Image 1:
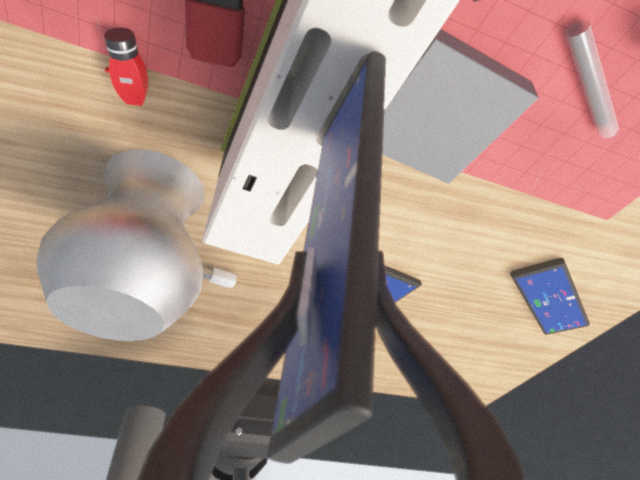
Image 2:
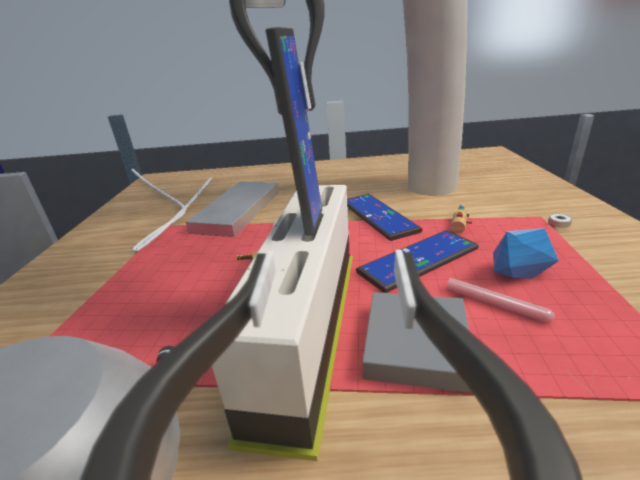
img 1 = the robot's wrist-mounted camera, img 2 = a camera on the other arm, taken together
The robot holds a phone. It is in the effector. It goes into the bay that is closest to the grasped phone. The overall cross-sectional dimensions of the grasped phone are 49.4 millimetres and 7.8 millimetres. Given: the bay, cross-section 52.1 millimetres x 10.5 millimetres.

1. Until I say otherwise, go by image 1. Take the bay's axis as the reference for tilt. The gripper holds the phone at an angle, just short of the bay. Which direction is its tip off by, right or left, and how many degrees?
Right, 4 degrees
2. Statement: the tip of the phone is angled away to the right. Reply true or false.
true
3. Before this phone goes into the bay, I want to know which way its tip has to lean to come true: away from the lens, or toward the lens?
Toward the lens
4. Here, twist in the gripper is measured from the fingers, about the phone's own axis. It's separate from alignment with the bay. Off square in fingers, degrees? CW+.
+27°
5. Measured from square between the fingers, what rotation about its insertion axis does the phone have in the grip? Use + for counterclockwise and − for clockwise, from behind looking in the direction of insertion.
-27°
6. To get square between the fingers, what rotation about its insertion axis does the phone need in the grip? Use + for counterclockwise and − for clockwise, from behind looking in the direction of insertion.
27°
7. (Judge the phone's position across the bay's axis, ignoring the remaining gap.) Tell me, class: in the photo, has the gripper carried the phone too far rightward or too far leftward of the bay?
It has carried it too far rightward.
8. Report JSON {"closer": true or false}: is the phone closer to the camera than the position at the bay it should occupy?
{"closer": true}
